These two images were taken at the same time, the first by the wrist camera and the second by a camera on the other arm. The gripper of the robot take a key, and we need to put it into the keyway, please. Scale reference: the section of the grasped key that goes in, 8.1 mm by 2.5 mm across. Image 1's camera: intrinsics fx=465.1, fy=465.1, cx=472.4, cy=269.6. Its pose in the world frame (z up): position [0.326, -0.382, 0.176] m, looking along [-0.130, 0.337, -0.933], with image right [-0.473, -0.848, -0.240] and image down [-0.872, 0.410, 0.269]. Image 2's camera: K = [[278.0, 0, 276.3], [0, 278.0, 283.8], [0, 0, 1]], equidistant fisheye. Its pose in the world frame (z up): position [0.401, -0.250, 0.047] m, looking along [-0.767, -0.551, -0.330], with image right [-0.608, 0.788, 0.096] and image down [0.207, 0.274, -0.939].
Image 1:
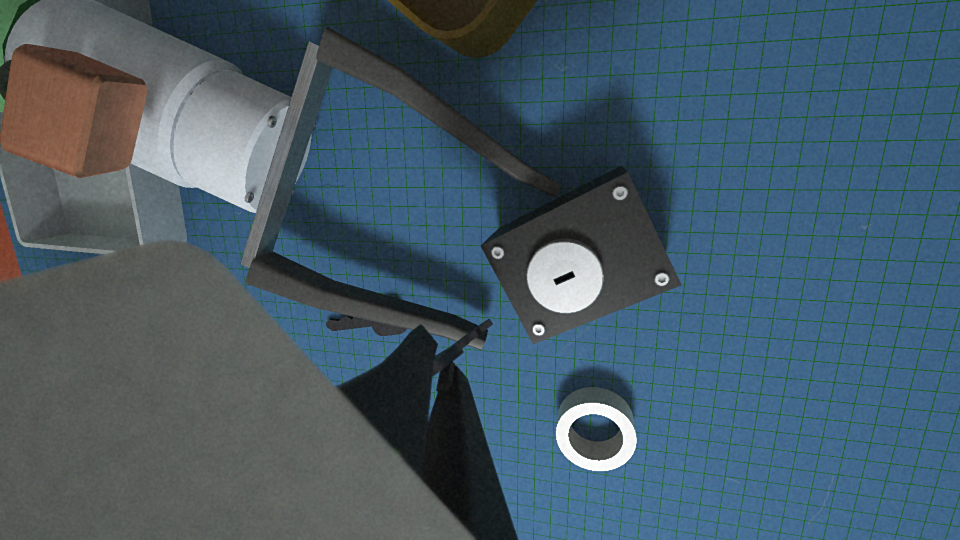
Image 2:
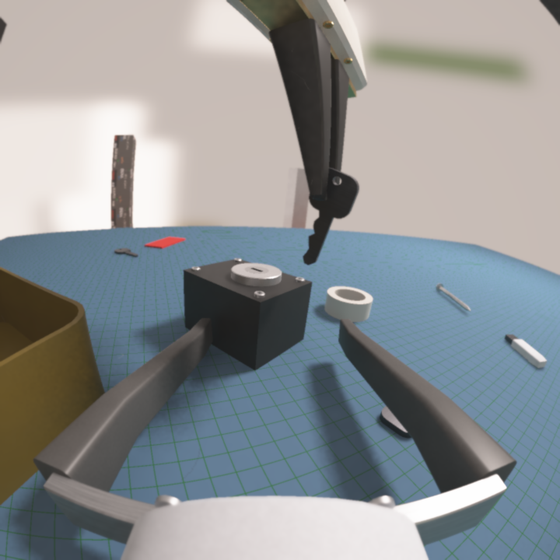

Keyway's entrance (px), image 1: [564, 278]
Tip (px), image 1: [489, 322]
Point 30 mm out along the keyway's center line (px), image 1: [559, 304]
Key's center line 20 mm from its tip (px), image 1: [460, 343]
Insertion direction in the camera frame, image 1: [0.24, -0.27, 0.93]
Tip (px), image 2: [307, 263]
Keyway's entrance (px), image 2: [256, 269]
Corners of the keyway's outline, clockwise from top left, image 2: [249, 268], [252, 267], [263, 271], [260, 272]
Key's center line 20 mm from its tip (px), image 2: [320, 228]
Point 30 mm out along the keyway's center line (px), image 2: [260, 218]
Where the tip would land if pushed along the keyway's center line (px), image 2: [304, 284]
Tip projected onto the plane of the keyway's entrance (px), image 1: [494, 312]

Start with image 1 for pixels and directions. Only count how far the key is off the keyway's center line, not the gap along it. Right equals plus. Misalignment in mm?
-20.5 mm

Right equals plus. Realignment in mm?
20.5 mm

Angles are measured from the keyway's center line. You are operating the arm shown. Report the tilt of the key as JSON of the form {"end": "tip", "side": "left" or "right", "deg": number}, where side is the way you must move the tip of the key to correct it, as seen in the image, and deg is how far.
{"end": "tip", "side": "left", "deg": 16}

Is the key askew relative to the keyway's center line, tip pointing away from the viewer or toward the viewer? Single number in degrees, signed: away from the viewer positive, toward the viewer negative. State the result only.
-9

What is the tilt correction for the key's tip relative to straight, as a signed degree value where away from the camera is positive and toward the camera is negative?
+9°

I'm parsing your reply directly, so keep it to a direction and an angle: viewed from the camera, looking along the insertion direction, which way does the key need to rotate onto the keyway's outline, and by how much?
clockwise 9°

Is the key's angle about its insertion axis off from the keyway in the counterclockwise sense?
Yes.

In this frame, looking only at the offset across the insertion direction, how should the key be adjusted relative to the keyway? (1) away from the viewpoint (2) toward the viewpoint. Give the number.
2

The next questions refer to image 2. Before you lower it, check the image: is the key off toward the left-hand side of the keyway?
No

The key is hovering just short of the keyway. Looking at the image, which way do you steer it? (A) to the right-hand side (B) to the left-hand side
B
